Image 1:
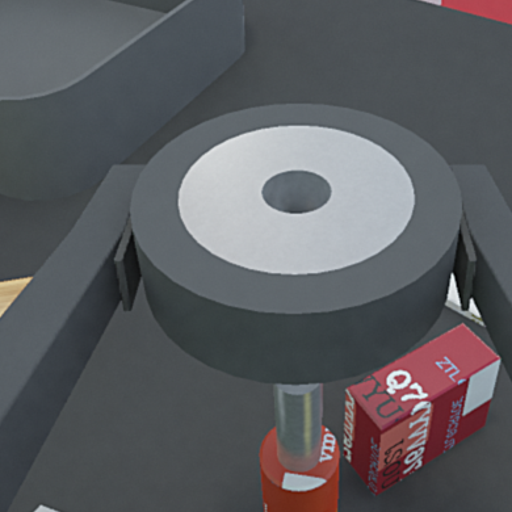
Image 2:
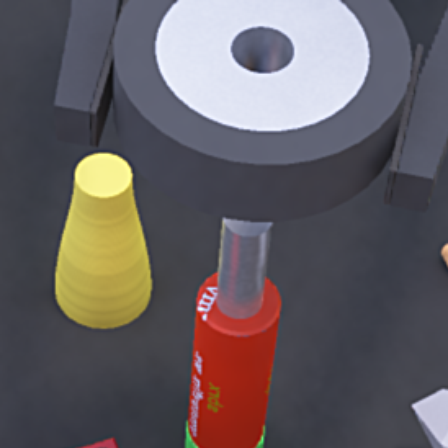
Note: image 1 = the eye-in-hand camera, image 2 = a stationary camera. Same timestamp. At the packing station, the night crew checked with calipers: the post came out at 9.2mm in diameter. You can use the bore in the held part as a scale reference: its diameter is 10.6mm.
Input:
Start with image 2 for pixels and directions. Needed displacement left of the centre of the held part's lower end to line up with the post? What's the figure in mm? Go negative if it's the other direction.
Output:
-0.5
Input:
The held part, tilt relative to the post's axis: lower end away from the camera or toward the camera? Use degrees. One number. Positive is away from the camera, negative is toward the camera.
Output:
0
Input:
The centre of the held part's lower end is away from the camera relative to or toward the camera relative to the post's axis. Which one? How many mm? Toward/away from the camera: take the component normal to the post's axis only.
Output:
toward, 0.2 mm
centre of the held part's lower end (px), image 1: (298, 264)
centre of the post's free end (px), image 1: (297, 374)
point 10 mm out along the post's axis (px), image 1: (296, 338)
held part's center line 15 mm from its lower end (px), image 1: (296, 192)
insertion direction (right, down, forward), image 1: [0.00, 0.78, 0.63]
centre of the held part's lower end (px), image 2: (256, 112)
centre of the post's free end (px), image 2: (248, 217)
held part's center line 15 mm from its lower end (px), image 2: (262, 50)
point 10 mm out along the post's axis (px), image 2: (251, 181)
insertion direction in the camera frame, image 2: [-0.03, 0.51, 0.86]
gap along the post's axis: 28.3 mm
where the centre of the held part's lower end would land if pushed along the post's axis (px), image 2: (245, 217)
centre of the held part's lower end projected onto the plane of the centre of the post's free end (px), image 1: (300, 373)
